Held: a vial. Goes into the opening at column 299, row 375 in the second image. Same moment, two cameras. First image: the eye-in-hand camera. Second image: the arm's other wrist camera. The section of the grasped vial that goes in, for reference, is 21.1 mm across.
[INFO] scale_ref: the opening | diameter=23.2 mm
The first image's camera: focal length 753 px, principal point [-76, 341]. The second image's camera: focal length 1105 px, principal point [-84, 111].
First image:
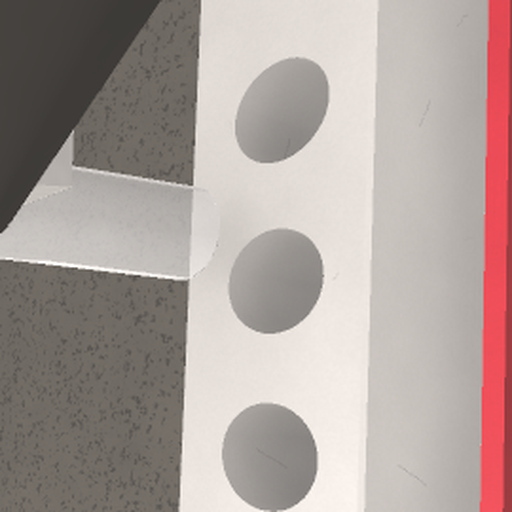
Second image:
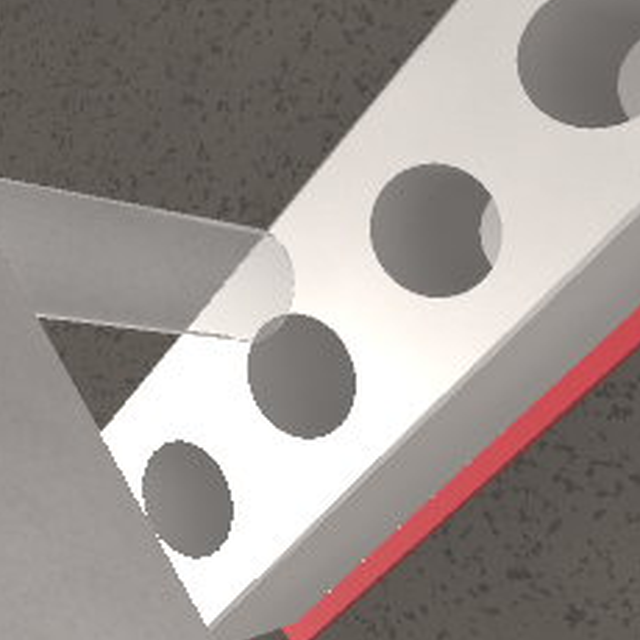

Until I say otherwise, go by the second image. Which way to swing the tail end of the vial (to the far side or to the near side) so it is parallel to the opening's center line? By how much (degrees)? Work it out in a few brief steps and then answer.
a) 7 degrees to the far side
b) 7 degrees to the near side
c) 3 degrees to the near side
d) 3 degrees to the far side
Tip at [252, 285]
50 mm back along its center line: [37, 250]
If it were straight, that would be at [64, 289]
The difference has a component of 27.5 px to the far side
At about 4.48 px/mm, that's 27.5 / 4.48 = 6.1 mm
Its tail end leans asin(6.1 / 50) = 7° that way, so its tip points to the near side
Answer: b
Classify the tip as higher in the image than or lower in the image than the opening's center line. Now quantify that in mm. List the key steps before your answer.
Tip at [252, 285], opening at [299, 375]
Gap along the axis ≈ 11.1 mm
Pushed straight in, it lands at [286, 284]
Its miss has a component of 92.1 px toward the top of the picture
Scale that way ≈ 5.39 px/mm
Offset = 92.1 / 5.39 = 17.1 mm
Answer: 17.1 mm higher
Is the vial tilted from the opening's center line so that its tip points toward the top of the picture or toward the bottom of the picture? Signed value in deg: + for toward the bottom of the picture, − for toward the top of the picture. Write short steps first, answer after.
Tip at [252, 285]
50 mm back along its center line: [37, 250]
If it were straight, that would be at [64, 289]
The difference has a component of 42.5 px toward the top of the picture
At about 6.28 px/mm, that's 42.5 / 6.28 = 6.8 mm
Its tail end leans asin(6.8 / 50) = 8° that way, so its tip points toward the bottom of the picture
Answer: 8
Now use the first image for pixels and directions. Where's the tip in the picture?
[191, 234]
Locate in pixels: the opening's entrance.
[273, 281]
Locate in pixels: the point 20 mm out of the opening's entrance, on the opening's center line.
[211, 268]
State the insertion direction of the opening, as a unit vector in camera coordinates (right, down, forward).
[0.87, 0.09, 0.49]
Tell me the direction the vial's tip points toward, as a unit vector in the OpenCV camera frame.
[0.94, 0.07, 0.32]
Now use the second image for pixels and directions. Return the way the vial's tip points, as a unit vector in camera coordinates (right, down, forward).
[0.85, 0.19, 0.49]
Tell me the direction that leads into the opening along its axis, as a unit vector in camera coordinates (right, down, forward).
[0.78, 0.08, 0.62]
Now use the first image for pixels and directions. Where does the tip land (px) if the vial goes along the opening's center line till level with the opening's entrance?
[223, 241]
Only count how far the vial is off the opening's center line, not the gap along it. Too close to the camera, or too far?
Too far.
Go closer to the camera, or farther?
Closer.
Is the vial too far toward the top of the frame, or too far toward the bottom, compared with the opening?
Too far toward the top
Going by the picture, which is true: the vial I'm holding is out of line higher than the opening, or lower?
higher
